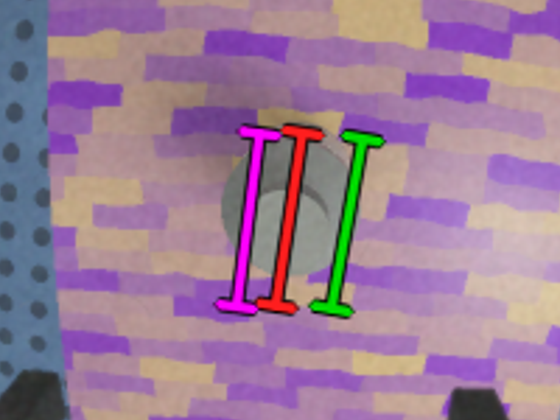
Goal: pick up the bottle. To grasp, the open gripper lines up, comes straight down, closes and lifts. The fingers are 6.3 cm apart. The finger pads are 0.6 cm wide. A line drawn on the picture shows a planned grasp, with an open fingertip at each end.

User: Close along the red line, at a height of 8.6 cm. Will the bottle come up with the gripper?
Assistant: Yes.
